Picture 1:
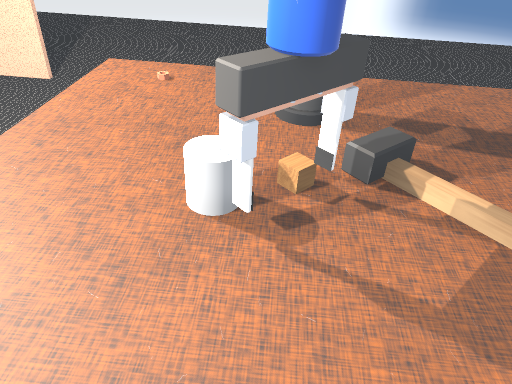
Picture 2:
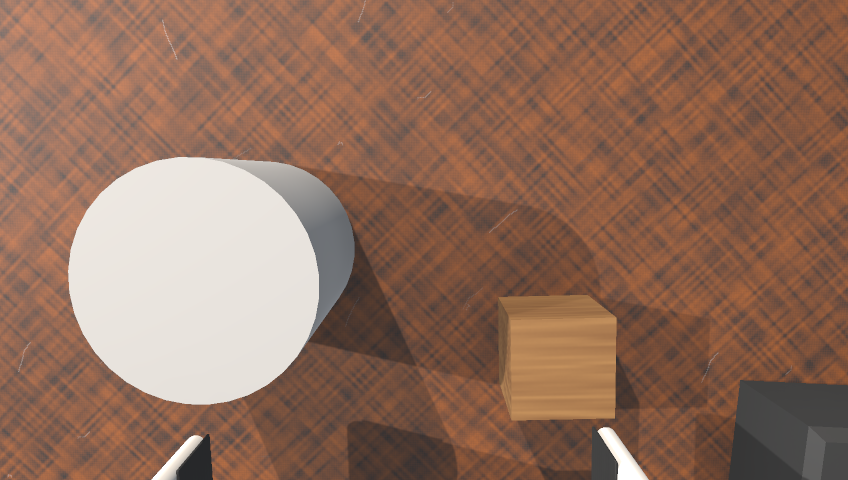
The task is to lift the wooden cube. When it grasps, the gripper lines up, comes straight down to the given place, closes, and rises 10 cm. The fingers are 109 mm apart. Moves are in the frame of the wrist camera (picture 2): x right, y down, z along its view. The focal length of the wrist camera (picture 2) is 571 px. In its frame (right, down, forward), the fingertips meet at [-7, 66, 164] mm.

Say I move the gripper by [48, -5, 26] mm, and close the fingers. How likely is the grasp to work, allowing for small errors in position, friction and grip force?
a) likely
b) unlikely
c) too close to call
c

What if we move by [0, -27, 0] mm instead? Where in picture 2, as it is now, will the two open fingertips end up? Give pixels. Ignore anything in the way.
[211, 377] and [590, 369]
